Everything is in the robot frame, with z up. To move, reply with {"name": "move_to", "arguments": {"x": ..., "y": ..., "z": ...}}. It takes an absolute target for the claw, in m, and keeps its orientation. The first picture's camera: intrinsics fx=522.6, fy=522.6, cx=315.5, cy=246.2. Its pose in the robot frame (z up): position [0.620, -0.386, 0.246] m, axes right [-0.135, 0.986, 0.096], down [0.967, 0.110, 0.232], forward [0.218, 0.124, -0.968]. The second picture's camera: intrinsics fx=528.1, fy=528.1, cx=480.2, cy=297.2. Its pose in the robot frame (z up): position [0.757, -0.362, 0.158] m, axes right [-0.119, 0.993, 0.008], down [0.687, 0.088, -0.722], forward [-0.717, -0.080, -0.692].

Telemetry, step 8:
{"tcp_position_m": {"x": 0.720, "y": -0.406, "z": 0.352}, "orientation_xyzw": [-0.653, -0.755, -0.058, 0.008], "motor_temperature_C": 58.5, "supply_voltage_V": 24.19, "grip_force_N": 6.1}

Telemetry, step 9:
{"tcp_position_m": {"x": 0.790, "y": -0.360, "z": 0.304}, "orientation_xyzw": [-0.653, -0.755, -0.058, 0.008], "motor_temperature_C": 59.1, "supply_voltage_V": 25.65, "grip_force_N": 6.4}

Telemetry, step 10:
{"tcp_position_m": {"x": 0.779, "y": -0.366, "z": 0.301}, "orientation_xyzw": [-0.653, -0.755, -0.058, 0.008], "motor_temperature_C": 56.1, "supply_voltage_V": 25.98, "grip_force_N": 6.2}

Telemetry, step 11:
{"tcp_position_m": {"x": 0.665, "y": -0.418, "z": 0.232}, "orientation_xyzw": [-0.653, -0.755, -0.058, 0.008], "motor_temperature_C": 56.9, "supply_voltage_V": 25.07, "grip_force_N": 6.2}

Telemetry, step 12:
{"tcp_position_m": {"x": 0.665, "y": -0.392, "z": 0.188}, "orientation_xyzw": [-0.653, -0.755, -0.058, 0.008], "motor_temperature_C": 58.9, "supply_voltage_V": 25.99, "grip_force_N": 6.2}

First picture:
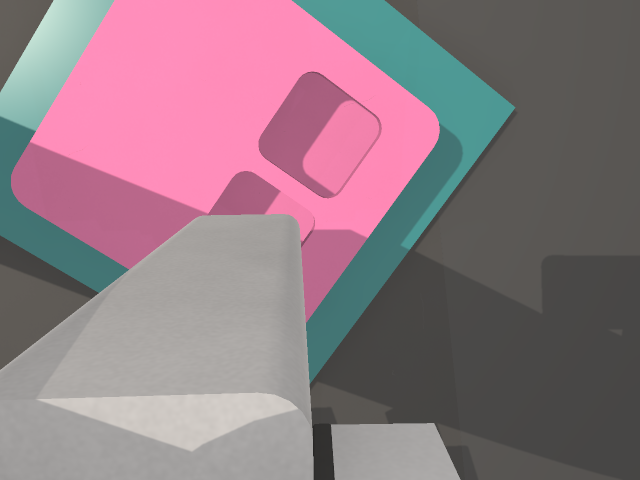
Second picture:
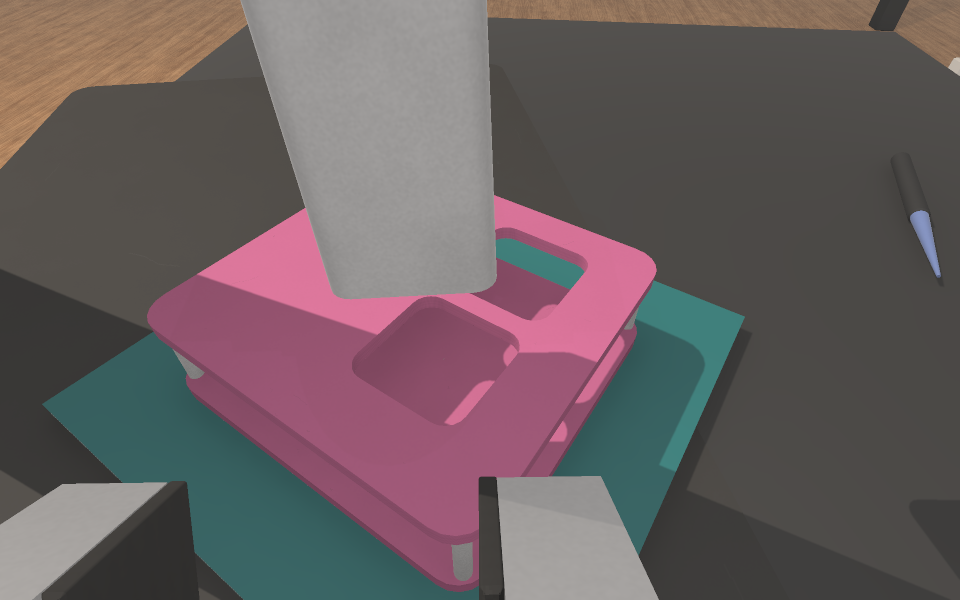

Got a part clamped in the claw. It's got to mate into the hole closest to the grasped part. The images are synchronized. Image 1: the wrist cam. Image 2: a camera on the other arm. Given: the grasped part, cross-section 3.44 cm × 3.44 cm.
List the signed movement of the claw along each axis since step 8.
{"x": -0.055, "y": 0.014, "z": -0.164}
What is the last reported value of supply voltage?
25.99 V
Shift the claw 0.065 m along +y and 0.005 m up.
{"name": "move_to", "arguments": {"x": 0.665, "y": -0.327, "z": 0.193}}
